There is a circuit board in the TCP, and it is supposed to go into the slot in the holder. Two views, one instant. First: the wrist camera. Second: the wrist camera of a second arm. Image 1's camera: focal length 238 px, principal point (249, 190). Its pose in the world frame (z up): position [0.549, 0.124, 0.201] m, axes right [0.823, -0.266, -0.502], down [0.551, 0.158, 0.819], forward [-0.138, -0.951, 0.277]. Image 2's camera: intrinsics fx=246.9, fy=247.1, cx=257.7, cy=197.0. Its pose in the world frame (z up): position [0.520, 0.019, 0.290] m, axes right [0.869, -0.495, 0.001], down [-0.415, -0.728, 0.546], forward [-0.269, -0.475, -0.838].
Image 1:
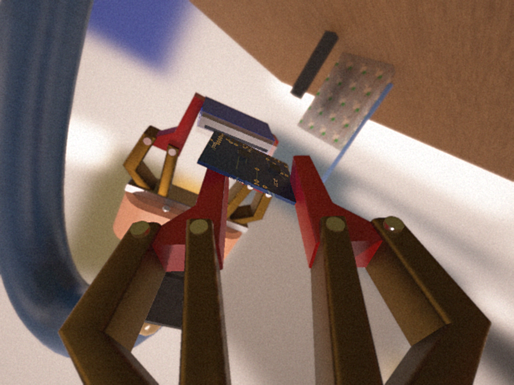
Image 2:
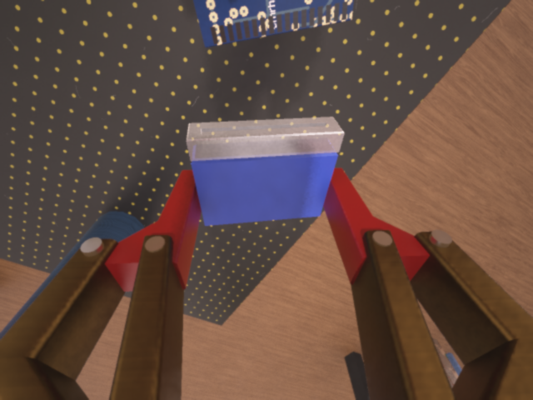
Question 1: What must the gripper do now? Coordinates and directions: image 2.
Tilt the circuit board's tail end 8.6 deg to the right, pivoting on its leading end. Move the circuit board 2 mm to the left and 7 mm nearer to the camera. Then push it straight in.

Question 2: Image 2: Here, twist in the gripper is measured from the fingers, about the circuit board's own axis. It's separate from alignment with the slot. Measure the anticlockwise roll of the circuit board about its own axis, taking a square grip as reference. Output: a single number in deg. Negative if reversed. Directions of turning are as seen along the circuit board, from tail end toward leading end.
-26.0
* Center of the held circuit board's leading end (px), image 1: (251, 148)
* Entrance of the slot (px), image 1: (237, 139)
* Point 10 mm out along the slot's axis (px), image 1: (238, 147)
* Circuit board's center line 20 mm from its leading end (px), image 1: (249, 167)
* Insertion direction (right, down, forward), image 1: [-0.08, -0.58, 0.81]
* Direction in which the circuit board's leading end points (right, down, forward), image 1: [0.05, -0.51, 0.86]
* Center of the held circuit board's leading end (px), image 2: (277, 33)
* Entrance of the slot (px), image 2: (265, 127)
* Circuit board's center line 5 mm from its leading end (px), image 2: (275, 8)
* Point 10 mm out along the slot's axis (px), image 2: (266, 93)
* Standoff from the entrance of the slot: 22 mm
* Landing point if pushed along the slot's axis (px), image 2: (272, 115)
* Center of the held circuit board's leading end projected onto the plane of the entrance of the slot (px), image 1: (248, 130)
